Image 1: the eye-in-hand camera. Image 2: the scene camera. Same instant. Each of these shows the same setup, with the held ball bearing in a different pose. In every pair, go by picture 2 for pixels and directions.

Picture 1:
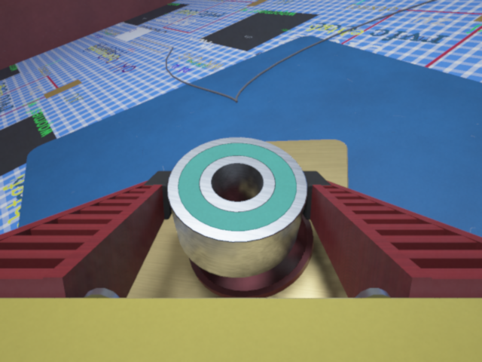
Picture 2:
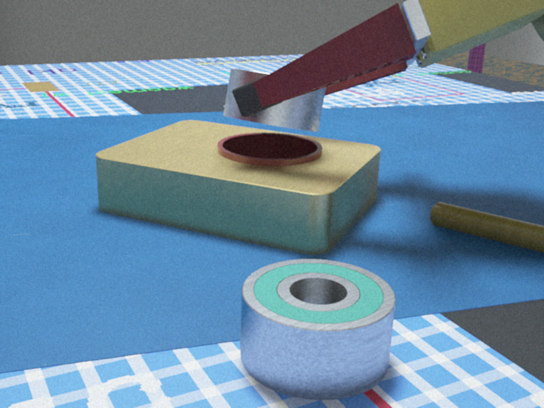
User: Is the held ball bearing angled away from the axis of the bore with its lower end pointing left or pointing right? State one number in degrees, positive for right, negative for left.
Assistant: -7.5
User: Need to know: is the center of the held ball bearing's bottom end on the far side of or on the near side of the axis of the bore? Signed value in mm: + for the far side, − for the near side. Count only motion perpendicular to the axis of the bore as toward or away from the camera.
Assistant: -2.3
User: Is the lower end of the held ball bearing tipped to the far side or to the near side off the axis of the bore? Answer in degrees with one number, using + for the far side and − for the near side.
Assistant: -11.4
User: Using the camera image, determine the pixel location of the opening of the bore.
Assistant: (269, 145)
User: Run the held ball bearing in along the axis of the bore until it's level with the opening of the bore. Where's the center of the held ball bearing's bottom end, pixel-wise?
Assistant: (270, 146)

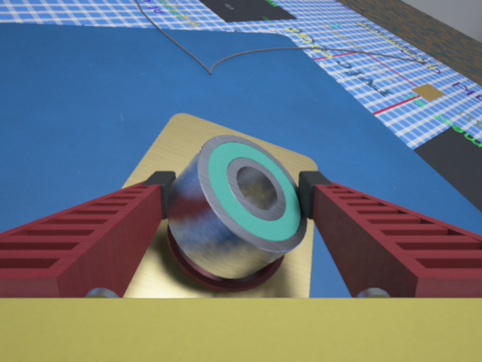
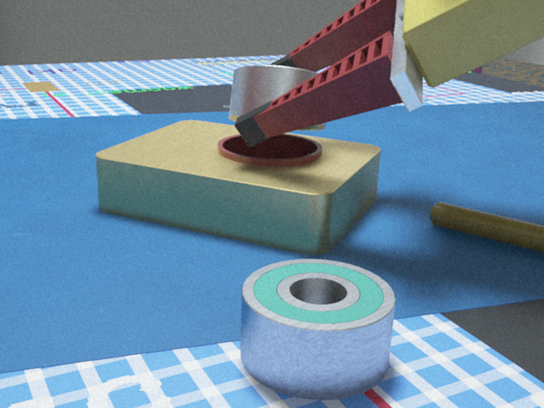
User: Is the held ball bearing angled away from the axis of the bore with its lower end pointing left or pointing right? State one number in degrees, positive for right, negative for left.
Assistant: -3.7
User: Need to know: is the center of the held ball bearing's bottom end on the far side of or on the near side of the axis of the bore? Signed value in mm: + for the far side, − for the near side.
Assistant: -6.2
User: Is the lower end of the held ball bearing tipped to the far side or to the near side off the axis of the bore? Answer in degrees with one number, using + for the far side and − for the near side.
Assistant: -20.4
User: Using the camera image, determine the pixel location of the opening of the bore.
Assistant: (269, 145)
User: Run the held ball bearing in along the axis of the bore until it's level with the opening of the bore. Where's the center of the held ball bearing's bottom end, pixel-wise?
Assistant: (276, 148)

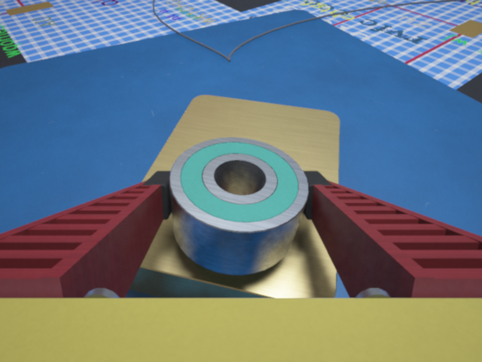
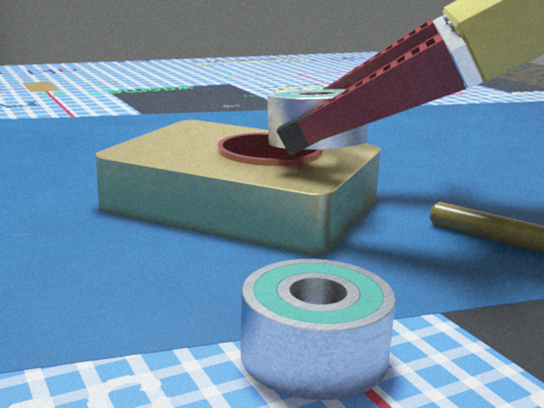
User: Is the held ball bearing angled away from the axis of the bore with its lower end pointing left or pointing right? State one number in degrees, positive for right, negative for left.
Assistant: 4.2
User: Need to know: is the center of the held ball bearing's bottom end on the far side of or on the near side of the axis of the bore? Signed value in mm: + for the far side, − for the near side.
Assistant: -10.7
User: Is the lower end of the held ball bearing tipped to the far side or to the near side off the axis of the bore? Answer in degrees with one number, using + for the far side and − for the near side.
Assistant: -6.0
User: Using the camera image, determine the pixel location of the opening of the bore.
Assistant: (269, 145)
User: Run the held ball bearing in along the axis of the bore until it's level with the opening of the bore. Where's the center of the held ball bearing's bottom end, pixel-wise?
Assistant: (317, 153)

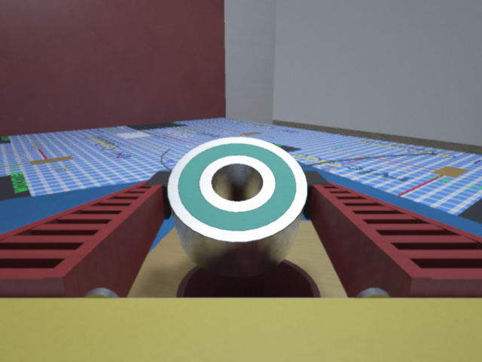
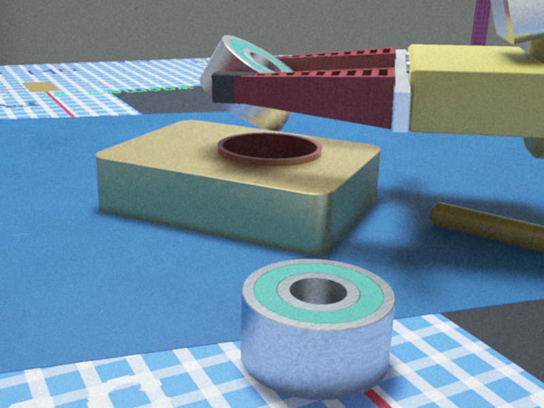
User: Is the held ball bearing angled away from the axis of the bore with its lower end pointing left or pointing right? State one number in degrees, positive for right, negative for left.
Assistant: -29.0
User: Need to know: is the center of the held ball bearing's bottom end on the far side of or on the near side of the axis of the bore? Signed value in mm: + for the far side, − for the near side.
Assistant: -1.2
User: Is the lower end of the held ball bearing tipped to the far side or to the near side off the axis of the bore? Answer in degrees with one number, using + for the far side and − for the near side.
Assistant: 5.9
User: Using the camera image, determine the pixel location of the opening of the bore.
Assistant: (269, 145)
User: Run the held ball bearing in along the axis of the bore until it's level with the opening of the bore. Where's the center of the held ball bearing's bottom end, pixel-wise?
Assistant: (241, 144)
